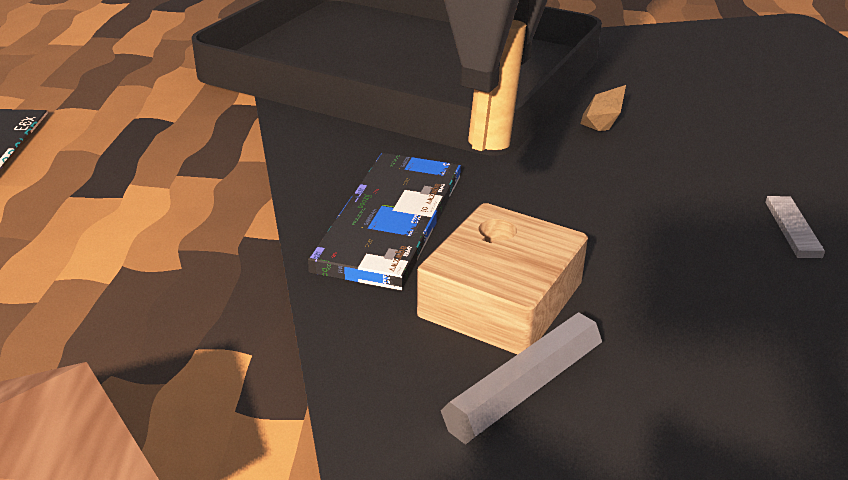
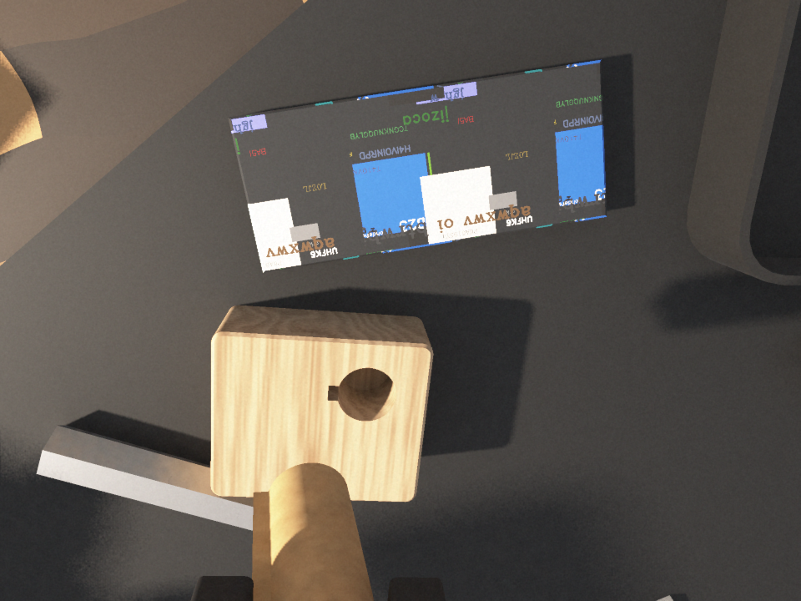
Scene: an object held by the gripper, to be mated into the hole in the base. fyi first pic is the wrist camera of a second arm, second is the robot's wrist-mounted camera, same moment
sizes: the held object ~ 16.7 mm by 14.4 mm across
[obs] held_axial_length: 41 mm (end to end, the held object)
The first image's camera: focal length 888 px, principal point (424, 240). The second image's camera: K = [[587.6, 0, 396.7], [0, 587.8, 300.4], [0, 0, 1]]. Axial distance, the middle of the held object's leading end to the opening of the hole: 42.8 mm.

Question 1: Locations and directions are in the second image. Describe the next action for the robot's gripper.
Tilt the object's tail end 8 degrees to the left, pivoting on its tip. Shift the object 12 mm to the right and 1 mm away from the viewer. Then slide it straight in.
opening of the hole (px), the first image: (497, 229)
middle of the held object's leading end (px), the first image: (489, 141)
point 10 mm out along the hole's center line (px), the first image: (499, 207)
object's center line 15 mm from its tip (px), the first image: (494, 100)
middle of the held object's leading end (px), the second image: (308, 497)
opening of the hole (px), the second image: (366, 394)
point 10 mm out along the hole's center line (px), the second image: (368, 414)
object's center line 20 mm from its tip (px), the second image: (318, 582)
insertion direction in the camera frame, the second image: [-0.08, -0.30, 0.95]
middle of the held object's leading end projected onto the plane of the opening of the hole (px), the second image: (319, 390)
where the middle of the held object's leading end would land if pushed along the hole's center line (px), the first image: (482, 244)
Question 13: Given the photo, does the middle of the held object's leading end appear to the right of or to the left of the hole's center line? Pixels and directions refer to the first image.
left
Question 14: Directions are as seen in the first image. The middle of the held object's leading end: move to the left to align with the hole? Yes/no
no
